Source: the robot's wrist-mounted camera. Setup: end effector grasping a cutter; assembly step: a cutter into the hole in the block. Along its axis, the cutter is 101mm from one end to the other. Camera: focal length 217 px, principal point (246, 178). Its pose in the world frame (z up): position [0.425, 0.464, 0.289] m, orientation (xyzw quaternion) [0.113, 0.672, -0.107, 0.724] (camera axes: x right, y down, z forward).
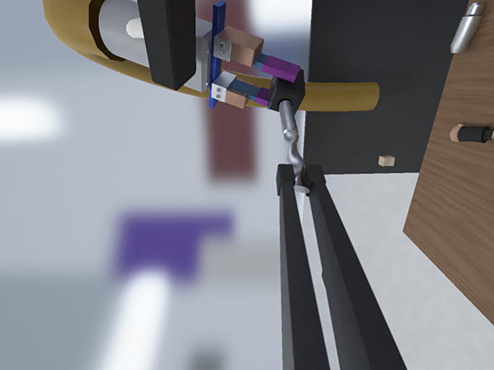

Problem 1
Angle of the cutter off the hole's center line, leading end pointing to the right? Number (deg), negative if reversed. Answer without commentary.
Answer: -7

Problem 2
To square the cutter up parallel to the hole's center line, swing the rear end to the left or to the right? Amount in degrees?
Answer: 7 deg left

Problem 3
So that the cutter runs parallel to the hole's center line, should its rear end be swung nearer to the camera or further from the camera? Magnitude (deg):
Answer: 7 deg further

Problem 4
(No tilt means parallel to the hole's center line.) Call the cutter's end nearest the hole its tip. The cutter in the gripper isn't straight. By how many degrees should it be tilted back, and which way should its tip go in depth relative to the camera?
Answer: 7°, tip toward the camera

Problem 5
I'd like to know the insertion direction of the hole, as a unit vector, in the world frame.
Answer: [0.32, -0.94, -0.11]

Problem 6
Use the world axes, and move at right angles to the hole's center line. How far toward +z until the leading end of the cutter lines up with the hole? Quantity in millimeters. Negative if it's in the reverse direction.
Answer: 0

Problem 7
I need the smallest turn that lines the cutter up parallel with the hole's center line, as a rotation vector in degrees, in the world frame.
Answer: [6, 3, -7]

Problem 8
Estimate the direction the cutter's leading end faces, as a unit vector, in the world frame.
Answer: [0.43, -0.90, 0.01]

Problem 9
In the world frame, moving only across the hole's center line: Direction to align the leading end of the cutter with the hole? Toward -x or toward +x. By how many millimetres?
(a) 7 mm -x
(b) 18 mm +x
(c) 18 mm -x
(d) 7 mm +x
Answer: d

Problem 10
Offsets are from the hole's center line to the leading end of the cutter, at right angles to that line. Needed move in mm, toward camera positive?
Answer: -7 mm
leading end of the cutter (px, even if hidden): (285, 105)
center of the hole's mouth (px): (284, 105)
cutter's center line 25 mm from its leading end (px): (288, 120)
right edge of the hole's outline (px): (292, 105)
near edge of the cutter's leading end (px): (285, 101)
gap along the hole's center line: 11 mm
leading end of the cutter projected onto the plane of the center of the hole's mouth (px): (285, 98)
